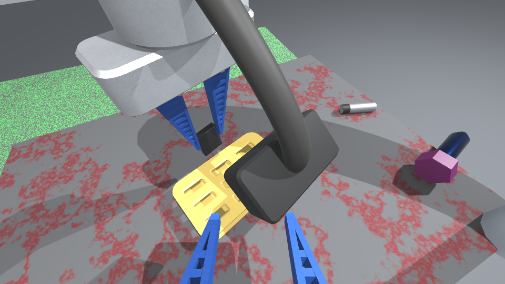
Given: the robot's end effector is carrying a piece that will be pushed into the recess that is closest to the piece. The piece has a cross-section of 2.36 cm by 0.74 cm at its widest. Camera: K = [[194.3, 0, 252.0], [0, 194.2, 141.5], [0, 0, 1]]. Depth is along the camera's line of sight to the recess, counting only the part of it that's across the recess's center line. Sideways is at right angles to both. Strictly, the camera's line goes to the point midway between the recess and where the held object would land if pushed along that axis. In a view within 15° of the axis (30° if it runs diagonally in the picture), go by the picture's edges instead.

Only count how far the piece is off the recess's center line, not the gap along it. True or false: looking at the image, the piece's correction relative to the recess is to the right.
True
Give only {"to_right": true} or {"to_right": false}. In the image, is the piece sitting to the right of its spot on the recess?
{"to_right": false}
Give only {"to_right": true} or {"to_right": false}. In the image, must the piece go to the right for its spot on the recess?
{"to_right": true}
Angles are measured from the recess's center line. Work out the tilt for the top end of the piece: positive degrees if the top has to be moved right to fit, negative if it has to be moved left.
+4°
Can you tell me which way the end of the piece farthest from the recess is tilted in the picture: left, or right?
Left
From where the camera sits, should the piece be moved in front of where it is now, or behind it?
in front
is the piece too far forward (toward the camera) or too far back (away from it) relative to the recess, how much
too far back, 7.1 mm
